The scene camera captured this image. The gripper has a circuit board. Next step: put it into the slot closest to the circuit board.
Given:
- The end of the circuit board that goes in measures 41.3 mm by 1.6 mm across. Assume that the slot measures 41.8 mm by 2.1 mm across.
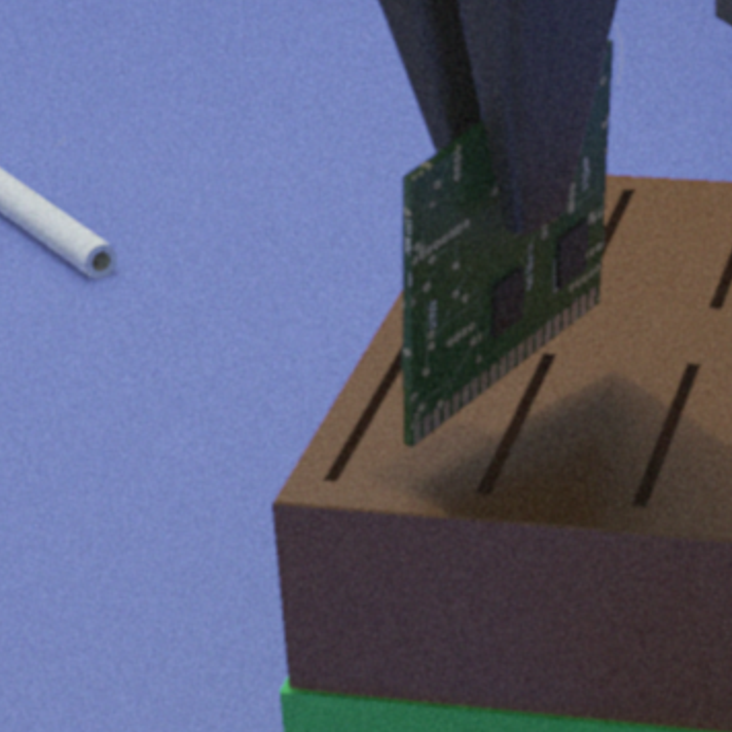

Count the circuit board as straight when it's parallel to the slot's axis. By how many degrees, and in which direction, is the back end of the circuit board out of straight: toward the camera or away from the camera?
14°, toward the camera
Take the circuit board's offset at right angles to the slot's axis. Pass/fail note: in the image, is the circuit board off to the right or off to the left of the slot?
Off to the left
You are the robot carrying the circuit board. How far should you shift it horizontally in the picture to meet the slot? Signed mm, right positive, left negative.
+2 mm
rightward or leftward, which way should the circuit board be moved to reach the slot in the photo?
rightward
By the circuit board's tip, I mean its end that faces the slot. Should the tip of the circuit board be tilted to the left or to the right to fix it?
The tip should be tilted to the right.
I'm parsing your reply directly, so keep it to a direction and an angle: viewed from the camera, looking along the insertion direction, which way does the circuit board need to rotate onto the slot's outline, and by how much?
counterclockwise 27°
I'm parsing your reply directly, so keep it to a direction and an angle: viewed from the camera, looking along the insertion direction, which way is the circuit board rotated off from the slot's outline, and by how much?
clockwise 27°
